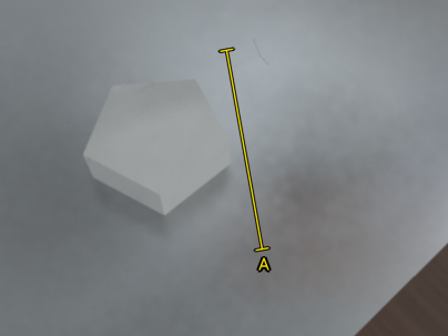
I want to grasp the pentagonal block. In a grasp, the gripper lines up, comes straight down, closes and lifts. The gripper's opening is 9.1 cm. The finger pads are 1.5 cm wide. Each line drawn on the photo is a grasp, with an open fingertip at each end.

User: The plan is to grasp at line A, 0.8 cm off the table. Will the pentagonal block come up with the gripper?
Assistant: No
